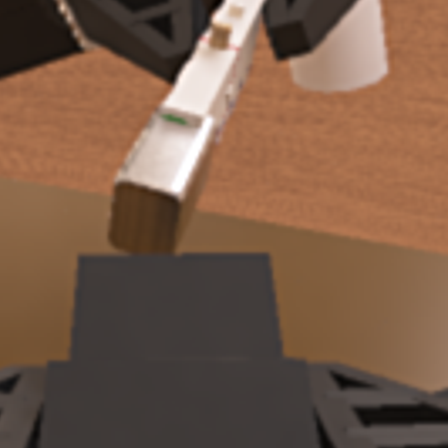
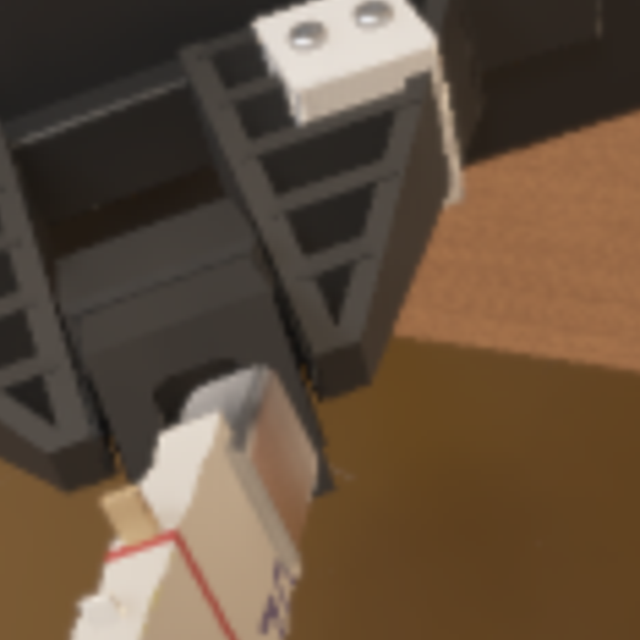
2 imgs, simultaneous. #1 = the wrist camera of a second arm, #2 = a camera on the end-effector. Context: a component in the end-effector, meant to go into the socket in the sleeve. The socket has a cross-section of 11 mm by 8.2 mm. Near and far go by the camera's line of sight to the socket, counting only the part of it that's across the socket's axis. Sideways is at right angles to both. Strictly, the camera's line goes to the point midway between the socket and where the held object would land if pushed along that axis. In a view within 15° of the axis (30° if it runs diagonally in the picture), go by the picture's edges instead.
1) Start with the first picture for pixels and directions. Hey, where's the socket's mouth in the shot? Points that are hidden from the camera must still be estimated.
(173, 329)
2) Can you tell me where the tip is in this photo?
(143, 222)
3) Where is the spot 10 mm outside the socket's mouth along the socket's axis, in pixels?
(171, 262)
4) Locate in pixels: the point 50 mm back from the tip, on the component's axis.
(243, 26)
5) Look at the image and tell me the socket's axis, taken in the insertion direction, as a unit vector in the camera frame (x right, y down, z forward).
[-0.01, 0.69, -0.73]
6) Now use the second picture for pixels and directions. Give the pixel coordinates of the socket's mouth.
(213, 424)
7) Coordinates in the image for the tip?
(255, 430)
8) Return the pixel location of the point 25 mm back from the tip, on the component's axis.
(203, 592)
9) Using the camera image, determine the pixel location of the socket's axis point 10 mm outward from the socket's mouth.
(227, 463)
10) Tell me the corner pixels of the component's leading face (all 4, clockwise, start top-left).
(188, 393), (269, 362), (321, 467), (241, 495)
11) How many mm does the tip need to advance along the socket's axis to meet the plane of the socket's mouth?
13.0 mm
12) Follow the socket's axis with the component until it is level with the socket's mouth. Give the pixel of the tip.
(234, 382)
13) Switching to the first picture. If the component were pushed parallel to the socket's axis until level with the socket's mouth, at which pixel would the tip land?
(142, 308)
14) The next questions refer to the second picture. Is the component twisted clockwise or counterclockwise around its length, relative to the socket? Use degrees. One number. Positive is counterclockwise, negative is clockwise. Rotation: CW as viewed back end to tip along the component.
7.6
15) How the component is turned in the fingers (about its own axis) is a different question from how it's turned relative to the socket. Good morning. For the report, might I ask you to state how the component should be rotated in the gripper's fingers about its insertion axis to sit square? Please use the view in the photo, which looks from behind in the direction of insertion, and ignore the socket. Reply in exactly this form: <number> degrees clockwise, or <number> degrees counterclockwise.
28.3 degrees clockwise
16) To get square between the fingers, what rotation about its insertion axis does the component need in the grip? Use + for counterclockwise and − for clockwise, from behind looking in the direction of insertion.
-28.3°
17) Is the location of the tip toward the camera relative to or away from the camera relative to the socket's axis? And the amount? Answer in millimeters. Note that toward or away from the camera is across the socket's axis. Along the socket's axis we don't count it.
Toward, 3.0 mm
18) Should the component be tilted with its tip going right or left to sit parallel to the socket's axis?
Left
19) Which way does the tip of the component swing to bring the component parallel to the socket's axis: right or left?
Left
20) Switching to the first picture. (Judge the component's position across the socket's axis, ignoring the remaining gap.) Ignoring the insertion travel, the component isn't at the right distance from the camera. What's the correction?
Move it farther from the camera.
